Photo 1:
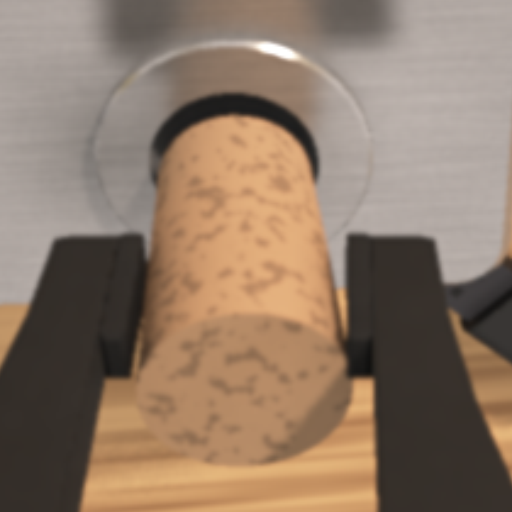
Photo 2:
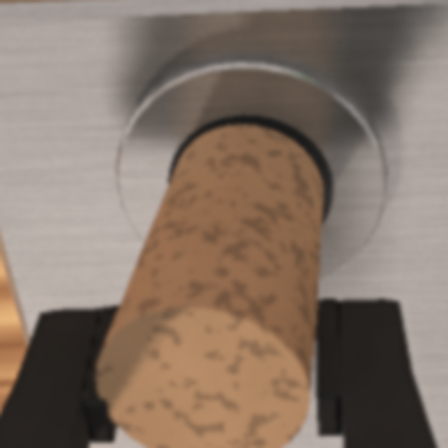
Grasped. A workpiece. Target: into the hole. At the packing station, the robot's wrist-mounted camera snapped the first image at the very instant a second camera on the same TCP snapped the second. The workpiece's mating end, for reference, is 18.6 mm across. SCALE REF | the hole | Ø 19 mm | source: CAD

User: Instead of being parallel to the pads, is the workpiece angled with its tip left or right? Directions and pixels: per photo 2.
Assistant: Right
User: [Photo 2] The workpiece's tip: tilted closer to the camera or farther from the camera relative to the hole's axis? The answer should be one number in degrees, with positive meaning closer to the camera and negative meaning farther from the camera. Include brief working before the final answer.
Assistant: If it were straight, the workpiece would be seen about 33° from end-on
It's seen about 34° from end-on
Its back end leans 34 - 33 = 1° farther from the camera, so its tip points closer to the camera
=> +1
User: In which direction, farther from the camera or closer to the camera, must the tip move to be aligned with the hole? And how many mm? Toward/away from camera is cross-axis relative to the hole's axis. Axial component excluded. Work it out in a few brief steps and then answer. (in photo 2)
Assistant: Photo 2: tip at (248, 191), hole at (250, 188)
Photo 1: tip at (235, 181), hole at (234, 165)
Let g be the gap along the axis, d the offset away from photo 2's camera, and s the offset to the right in photo 2
s ≈ -0.2 mm
In photo 2 it looks 0.3 mm out along the axis: 0.55 g + 0.84 d = 0.3
In photo 1 it looks 1.7 mm out along the axis: 0.57 g - 0.81 d - 0.1 s = 1.7
Solving: g = 1.8 mm, d = -0.8 mm
=> Farther, 0.8 mm
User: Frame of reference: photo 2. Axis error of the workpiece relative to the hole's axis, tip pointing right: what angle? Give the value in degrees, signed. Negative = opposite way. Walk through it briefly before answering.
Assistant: Tip at (248, 191)
30 mm back along its center line: (208, 368)
If it were straight, that would be at (222, 368)
The difference has a component of 14.0 px left
At about 10.76 px/mm, that's 14.0 / 10.76 = 1.3 mm
Its back end leans asin(1.3 / 30) = 2° that way, so its tip points right
=> +2
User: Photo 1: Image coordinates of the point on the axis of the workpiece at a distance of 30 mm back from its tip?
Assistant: (244, 369)
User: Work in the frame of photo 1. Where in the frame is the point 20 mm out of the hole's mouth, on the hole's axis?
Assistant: (231, 281)
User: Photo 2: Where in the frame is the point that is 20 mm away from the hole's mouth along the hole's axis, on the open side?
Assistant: (235, 297)
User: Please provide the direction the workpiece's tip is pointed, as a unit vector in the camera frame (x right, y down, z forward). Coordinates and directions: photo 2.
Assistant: [0.09, -0.65, 0.75]
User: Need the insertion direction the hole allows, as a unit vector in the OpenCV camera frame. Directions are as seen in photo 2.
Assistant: [0.04, -0.65, 0.76]
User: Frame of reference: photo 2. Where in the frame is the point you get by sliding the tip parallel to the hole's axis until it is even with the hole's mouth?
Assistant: (249, 182)
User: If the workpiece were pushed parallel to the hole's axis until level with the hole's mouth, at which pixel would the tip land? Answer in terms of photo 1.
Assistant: (235, 171)
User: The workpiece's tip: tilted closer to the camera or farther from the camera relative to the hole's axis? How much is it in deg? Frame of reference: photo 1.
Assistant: 0°
